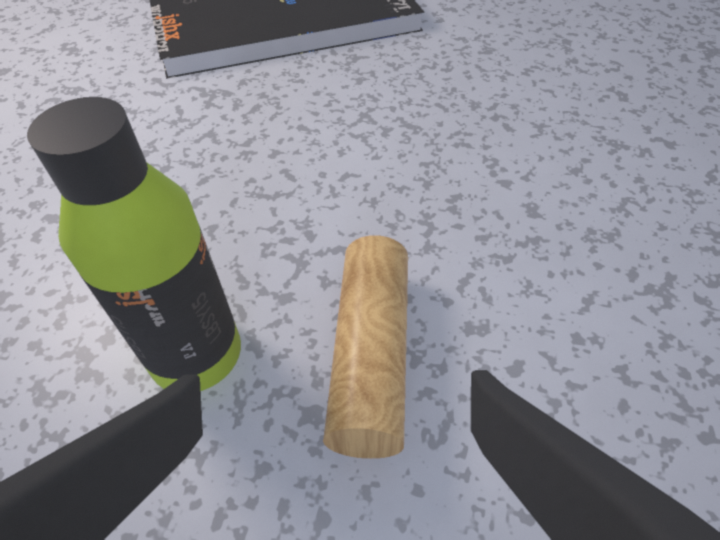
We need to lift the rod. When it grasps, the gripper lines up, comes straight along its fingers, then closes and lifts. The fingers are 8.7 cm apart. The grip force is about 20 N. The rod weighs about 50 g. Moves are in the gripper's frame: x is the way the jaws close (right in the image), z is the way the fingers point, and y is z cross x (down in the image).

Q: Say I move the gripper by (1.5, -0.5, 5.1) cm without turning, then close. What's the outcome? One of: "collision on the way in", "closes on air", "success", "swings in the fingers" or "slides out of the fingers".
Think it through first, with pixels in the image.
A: Open fingertips: (274, 351) and (482, 347)
Their height above the table: 3.4 cm
Way in: clear.
The fingers overlap it by 0.9 cm from their tips.
They meet a corner or a slope.
That's too steep for friction to hold.
Answer: slides out of the fingers

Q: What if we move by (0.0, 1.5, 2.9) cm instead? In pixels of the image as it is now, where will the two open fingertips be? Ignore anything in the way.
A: (226, 416) and (454, 413)

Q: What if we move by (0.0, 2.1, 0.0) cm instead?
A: (204, 468) and (470, 464)

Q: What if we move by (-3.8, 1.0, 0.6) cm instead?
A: (95, 429) and (352, 426)

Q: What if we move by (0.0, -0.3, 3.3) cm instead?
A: (226, 367) and (453, 363)

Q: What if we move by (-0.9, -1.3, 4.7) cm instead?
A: (212, 334) and (425, 331)

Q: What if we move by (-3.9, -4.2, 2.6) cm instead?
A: (109, 270) and (348, 265)

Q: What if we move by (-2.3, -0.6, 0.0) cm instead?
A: (130, 390) and (400, 386)
